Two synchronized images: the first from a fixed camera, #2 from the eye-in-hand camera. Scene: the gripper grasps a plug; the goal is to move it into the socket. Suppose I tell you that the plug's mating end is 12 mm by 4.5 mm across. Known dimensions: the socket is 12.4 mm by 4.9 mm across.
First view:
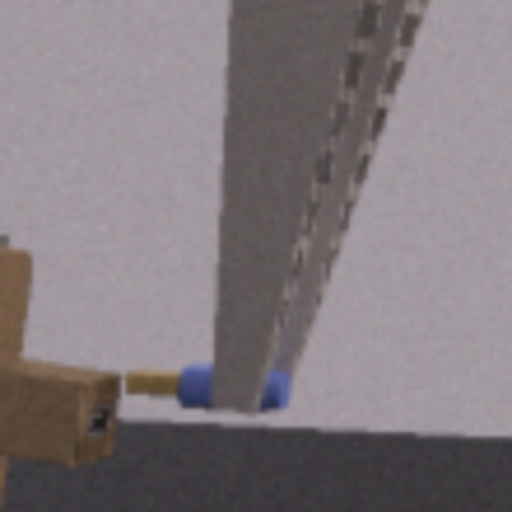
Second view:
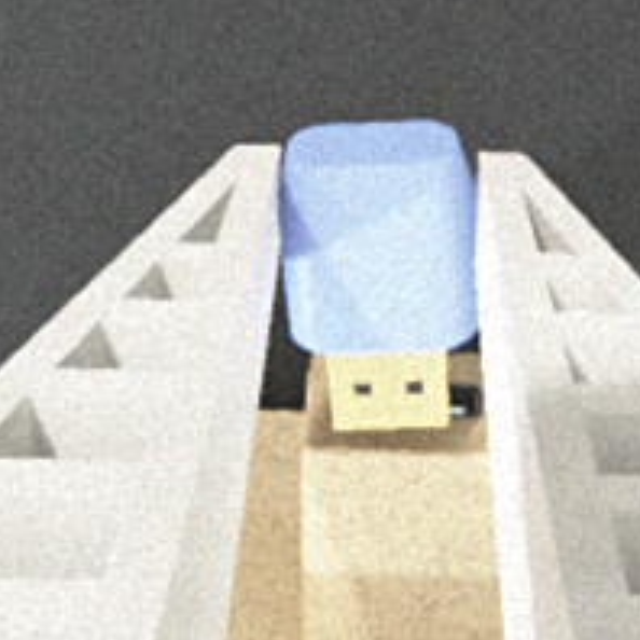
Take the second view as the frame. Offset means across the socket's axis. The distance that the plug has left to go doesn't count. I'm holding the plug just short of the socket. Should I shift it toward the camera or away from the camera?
I should shift it away from the camera.
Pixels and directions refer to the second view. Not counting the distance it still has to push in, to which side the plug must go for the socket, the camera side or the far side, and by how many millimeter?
To the far side, 8.9 mm.
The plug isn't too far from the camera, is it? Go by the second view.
No, it isn't.
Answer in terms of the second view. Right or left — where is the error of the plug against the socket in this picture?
Left
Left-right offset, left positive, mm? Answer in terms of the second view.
3.1 mm
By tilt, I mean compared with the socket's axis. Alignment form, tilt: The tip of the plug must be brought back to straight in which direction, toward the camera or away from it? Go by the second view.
The tip must be brought back 4° toward the camera.
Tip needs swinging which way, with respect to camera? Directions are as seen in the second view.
Toward the camera.
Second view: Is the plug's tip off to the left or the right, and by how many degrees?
The right, 5°
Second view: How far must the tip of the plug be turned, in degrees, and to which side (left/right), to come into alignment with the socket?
5 degrees, left
